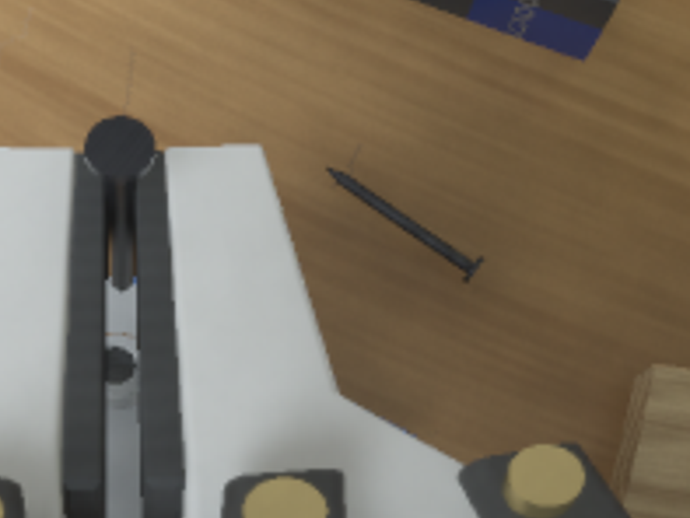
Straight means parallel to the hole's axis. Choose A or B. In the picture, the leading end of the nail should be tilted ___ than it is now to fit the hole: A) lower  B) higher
B
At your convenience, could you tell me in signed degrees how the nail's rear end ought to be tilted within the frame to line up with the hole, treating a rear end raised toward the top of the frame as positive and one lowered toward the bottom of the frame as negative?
-4°
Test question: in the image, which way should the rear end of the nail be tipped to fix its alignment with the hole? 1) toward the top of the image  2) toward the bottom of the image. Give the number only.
2
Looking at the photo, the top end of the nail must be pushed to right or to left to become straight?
left
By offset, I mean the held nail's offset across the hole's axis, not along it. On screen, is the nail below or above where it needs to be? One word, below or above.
above
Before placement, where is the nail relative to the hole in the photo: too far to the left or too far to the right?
It's too far to the right.
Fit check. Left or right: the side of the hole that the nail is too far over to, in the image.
Right
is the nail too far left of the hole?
no
